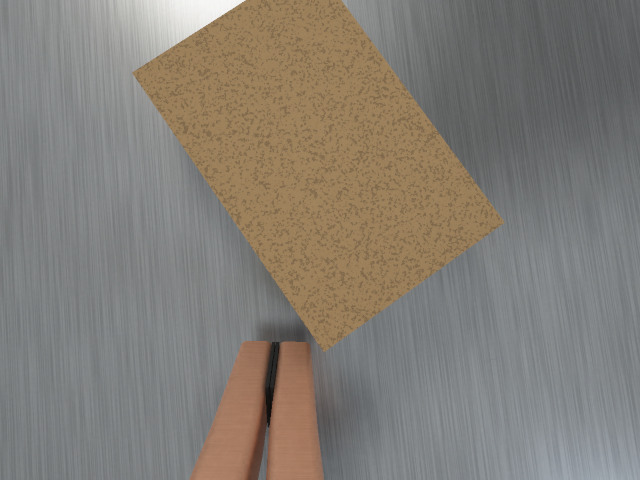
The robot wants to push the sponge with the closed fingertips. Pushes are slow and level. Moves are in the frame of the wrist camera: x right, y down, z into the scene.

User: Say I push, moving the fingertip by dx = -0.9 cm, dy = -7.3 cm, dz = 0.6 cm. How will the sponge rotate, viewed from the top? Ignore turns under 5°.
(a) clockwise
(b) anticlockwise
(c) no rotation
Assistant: a
